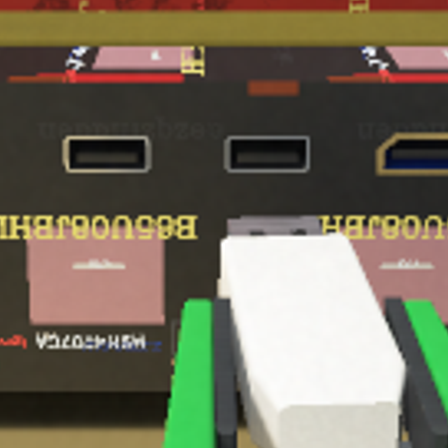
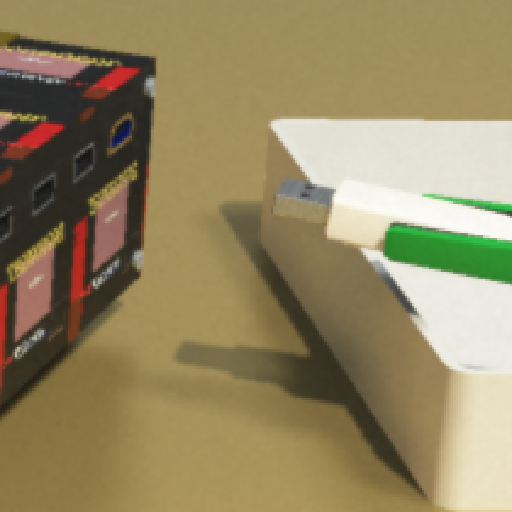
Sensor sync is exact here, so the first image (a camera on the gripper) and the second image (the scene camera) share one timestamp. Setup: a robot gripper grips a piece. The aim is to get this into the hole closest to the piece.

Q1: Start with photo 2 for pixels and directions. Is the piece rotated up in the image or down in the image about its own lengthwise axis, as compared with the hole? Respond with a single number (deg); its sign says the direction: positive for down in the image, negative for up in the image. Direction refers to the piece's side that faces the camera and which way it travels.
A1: 0
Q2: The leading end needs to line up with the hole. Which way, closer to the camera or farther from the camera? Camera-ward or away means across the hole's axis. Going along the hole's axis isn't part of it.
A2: farther
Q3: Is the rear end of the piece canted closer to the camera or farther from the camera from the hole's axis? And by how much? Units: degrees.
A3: farther, 6 degrees
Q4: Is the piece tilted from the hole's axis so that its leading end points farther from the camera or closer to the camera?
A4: closer
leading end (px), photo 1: [271, 232]
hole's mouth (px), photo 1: [267, 154]
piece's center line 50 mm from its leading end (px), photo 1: [333, 420]
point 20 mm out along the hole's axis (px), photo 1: [273, 186]
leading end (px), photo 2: [278, 195]
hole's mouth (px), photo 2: [83, 162]
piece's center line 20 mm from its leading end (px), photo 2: [370, 216]
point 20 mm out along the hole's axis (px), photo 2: [172, 176]
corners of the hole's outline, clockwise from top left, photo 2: [74, 159], [93, 144], [92, 166], [73, 181]
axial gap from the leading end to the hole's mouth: 44.0 mm
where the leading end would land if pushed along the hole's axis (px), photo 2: [81, 163]
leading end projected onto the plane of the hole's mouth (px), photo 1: [259, 153]
